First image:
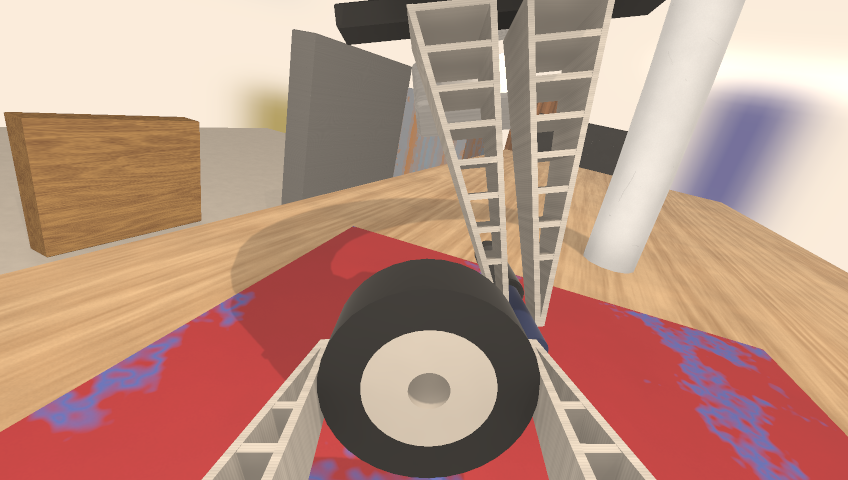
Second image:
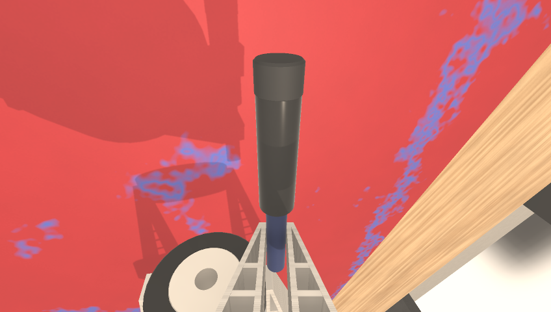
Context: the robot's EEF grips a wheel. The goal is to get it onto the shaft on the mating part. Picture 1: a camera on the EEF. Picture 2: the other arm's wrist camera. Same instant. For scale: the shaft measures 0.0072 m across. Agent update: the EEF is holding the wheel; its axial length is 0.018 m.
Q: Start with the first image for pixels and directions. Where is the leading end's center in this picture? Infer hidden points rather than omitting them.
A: [427, 343]
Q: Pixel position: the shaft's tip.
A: [534, 350]
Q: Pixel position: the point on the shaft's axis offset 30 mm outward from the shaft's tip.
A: [580, 446]
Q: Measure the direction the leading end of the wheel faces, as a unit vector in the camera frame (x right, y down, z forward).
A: [-0.02, -0.28, 0.96]
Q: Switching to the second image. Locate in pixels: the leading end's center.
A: [206, 278]
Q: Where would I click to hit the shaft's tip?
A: [275, 263]
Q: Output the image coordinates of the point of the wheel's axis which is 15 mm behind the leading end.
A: [212, 298]
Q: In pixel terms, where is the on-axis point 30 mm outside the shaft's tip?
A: [275, 301]
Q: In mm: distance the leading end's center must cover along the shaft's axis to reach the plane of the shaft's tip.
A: 1.7 mm
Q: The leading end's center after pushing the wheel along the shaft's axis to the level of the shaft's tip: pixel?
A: [205, 276]
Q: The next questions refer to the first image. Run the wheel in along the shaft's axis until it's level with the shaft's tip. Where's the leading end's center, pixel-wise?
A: [427, 340]
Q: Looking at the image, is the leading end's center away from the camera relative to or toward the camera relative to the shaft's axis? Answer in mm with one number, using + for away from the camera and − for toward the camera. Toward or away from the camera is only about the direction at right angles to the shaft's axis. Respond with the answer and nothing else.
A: -9.5
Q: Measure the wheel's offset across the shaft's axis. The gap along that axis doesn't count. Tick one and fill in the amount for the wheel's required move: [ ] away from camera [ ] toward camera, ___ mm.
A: Away from camera, 9.5 mm
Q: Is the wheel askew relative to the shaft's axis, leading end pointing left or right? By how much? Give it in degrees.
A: Left, 1°
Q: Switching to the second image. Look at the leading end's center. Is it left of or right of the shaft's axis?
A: Left
